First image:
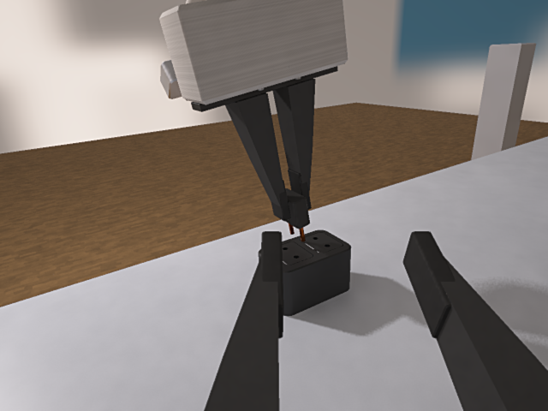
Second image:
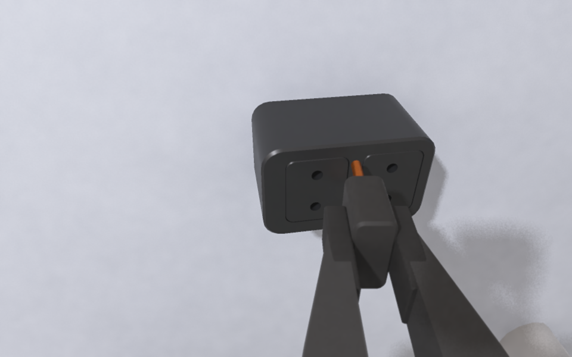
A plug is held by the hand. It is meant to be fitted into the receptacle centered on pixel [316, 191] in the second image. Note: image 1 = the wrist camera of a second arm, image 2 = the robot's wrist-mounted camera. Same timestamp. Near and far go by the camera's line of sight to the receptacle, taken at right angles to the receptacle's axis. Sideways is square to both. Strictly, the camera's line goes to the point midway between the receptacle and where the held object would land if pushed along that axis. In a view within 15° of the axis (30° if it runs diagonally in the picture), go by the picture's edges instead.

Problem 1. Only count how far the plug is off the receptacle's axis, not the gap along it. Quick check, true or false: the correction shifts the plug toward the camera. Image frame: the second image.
False
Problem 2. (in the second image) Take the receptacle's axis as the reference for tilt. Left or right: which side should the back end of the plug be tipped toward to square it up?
Right
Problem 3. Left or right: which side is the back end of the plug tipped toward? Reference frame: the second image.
Left
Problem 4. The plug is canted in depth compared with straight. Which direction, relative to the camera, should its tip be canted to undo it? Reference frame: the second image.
Toward the camera
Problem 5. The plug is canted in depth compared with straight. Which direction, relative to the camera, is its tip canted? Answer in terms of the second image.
Away from the camera
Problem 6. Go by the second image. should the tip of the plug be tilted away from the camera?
no
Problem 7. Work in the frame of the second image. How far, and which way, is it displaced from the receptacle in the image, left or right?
18 mm right
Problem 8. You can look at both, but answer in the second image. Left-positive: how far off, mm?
-18 mm
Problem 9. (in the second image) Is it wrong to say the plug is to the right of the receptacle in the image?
No
